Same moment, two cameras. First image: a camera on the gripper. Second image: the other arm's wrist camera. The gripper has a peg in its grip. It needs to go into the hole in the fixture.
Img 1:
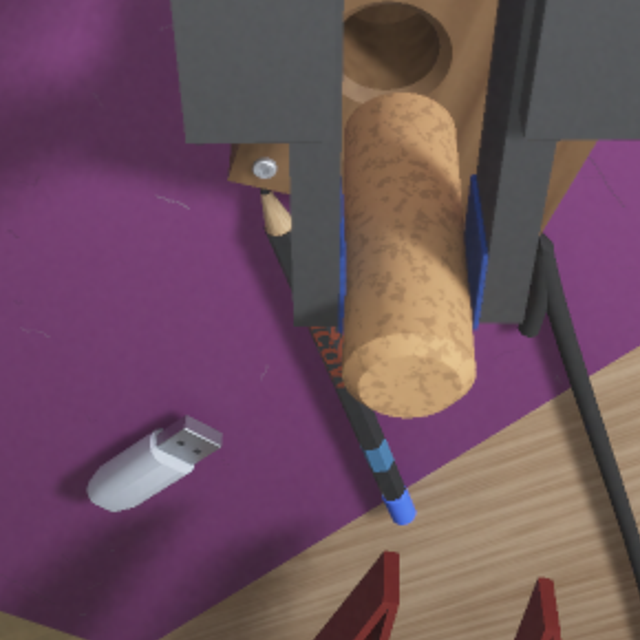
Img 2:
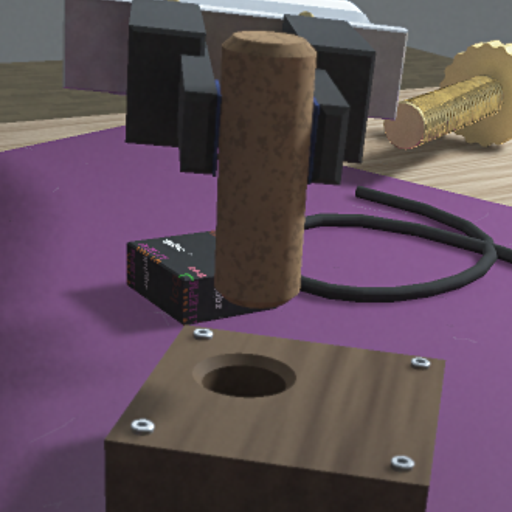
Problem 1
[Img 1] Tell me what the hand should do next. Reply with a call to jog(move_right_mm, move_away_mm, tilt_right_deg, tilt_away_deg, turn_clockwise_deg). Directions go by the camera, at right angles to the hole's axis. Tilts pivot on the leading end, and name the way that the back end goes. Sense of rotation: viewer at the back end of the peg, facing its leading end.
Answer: jog(-1.6, -0.1, 0, 0, 0)
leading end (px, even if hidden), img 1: (399, 127)
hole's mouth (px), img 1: (386, 56)
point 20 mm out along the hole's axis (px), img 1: (389, 137)
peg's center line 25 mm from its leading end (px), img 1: (404, 244)
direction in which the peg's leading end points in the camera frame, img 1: [-0.02, -0.74, 0.67]
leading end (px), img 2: (256, 296)
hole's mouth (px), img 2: (244, 374)
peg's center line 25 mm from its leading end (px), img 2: (262, 174)
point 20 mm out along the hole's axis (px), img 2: (249, 284)
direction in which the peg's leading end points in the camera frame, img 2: [-0.09, 0.88, 0.46]
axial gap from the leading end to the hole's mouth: 18 mm
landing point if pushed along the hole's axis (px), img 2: (252, 374)
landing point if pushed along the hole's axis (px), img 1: (396, 56)
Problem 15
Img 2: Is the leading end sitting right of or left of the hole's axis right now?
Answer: right
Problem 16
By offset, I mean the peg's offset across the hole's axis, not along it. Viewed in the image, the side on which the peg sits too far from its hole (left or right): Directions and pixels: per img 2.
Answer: Right
